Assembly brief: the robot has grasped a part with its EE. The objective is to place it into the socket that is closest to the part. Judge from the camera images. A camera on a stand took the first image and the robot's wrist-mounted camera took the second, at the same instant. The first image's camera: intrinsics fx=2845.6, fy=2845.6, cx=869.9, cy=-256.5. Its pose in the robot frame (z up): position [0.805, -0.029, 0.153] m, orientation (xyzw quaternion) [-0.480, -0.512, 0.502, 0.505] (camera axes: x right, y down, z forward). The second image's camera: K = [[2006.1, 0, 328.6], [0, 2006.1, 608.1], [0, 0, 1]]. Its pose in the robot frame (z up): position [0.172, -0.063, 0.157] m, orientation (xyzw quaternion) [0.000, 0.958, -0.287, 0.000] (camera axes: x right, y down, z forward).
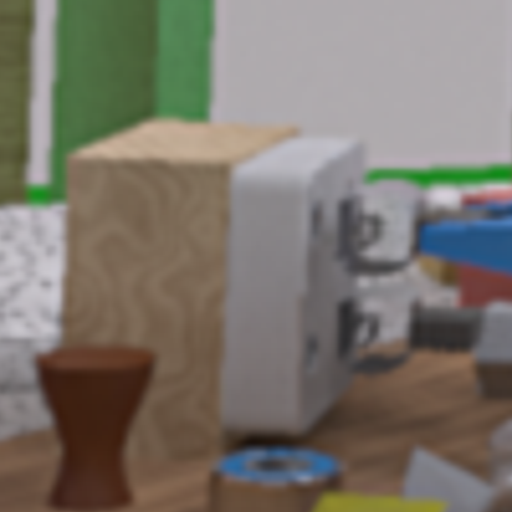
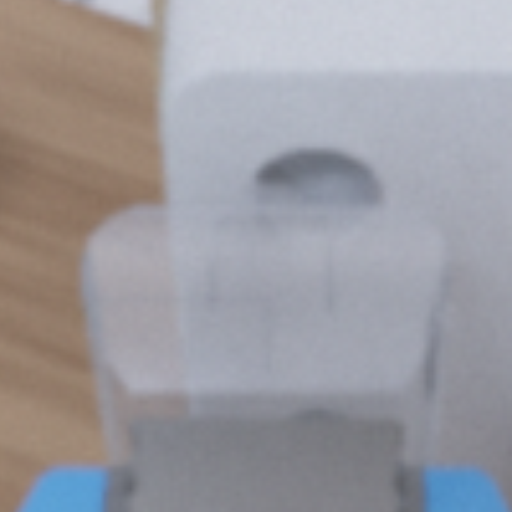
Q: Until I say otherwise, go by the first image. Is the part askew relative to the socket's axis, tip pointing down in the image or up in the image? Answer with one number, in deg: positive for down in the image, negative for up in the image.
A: 0

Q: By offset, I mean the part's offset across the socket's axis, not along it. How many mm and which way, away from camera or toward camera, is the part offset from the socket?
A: 3.1 mm toward the camera.

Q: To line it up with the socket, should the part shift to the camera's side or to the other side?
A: the other side
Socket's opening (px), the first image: x=316, y=222
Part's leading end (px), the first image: x=315, y=225
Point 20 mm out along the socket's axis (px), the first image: x=405, y=225
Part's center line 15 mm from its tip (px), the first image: x=383, y=227
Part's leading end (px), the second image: x=272, y=204
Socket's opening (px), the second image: x=316, y=198
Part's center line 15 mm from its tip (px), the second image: x=269, y=363
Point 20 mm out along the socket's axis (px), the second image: x=315, y=412
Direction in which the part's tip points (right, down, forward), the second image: [0.00, -0.84, 0.55]
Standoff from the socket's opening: 0.6 mm
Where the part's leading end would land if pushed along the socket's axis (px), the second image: x=272, y=199
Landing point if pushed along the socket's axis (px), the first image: x=313, y=224
